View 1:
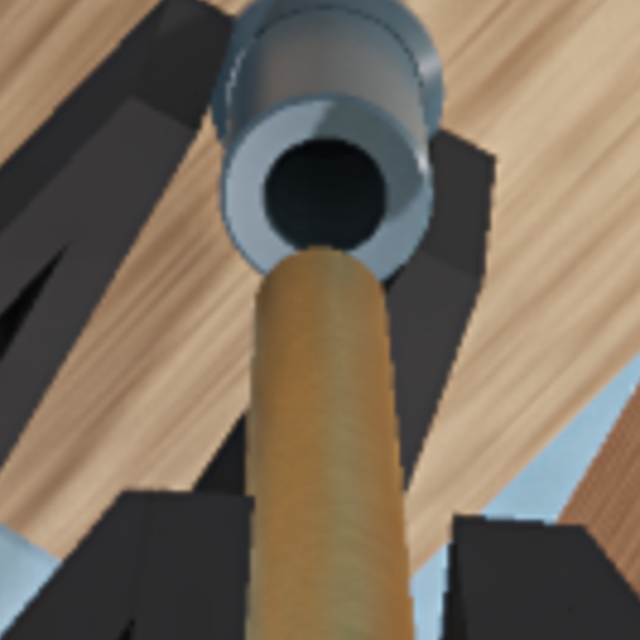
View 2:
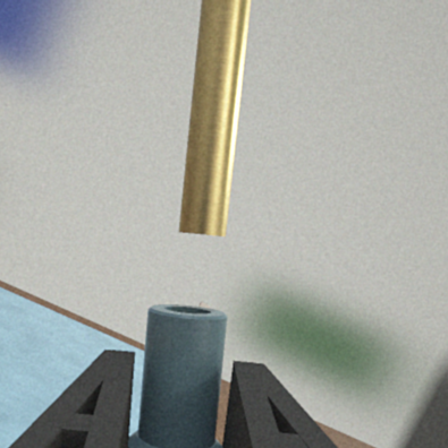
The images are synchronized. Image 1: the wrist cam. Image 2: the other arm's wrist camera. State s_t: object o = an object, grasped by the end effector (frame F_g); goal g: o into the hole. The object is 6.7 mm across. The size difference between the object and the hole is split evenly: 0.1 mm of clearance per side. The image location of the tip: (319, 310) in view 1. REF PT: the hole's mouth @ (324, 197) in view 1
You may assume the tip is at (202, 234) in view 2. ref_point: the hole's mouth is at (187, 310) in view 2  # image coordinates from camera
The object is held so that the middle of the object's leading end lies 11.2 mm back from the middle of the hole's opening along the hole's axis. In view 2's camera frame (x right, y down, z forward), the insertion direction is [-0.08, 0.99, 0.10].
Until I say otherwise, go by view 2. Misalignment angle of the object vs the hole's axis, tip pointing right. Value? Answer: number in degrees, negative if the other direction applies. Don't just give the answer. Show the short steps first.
Tip at (202, 234)
30 mm back along its center line: (224, 14)
If it were straight, that would be at (222, 14)
The difference has a component of 2.4 px right
At about 7.39 px/mm, that's 2.4 / 7.39 = 0.3 mm
Its rear end leans asin(0.3 / 30) = 1° that way, so its tip points left
So: -1

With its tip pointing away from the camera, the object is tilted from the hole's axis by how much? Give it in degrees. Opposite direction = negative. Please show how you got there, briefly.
If it were straight, the object would be seen about 89° from end-on
It's seen about 90° from end-on
Its rear end leans 90 - 89 = 1° away from the camera, so its tip points toward the camera
So: -1

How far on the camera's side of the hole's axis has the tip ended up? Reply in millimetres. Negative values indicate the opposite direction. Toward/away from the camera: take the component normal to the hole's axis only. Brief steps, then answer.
View 2: tip at (202, 234), hole at (187, 310)
View 1: tip at (319, 310), hole at (324, 197)
Let g be the gap along the axis, d the offset away from view 2's camera, and s the offset to the right in view 2
s ≈ 1.0 mm
In view 2 it looks 10.8 mm out along the axis: 0.99 g + 0.14 d = 10.8
In view 1 it looks 5.7 mm out along the axis: 0.31 g - 0.81 d + 0.49 s = 5.7
Solving: g = 11.2 mm, d = -2.1 mm
So: 2.1
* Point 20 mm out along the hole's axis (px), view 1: (323, 328)
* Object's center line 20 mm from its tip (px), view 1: (323, 473)
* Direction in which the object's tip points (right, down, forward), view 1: [0.06, -0.30, 0.95]
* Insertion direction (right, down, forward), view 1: [0.07, -0.29, 0.95]
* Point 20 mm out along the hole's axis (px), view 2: (200, 172)
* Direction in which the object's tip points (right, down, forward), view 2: [-0.09, 0.99, 0.10]
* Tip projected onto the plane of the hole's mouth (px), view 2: (194, 312)
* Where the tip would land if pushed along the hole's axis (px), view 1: (320, 238)

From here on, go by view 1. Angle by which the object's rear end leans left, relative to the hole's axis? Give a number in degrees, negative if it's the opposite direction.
-1

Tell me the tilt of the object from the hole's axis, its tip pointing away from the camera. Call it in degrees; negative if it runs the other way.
0

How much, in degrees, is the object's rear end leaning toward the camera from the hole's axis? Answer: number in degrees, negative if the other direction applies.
0
